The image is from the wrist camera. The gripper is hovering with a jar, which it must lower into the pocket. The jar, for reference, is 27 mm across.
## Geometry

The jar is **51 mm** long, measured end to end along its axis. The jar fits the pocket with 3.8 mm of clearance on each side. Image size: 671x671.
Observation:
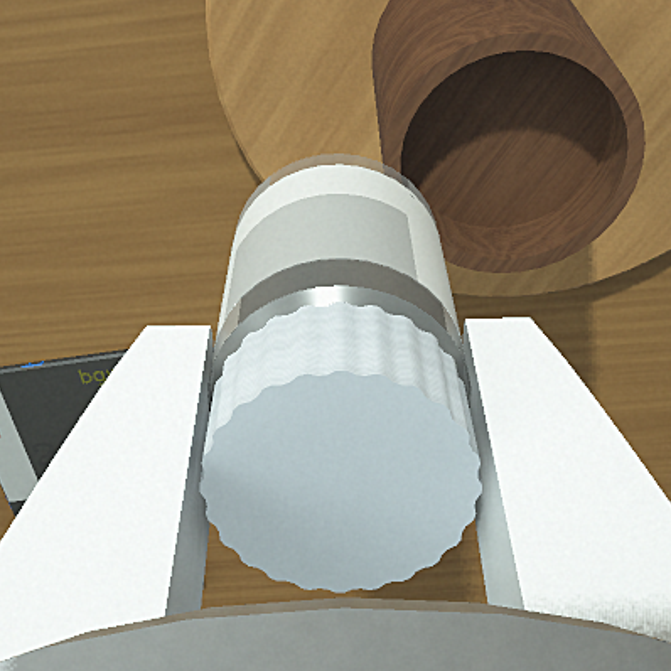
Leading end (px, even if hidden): (336, 243)
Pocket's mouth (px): (513, 161)
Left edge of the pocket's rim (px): (402, 184)
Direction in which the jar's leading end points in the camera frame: [0.01, -0.50, 0.86]
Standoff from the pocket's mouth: 24.6 mm
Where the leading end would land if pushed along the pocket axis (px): (334, 166)
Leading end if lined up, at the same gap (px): (541, 238)
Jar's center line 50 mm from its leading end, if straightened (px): (341, 502)

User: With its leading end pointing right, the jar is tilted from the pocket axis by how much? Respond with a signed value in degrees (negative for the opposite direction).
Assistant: -1

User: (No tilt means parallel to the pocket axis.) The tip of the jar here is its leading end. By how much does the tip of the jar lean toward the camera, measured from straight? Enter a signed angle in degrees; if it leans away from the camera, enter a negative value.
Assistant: -3°

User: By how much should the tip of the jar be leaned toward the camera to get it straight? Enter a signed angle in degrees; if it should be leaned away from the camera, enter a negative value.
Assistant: 3°

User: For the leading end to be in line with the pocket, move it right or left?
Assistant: Right

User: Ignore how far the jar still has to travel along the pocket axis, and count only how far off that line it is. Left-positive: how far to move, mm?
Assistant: -26.8 mm
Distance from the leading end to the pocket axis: 27.3 mm
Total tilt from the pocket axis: 3 deg
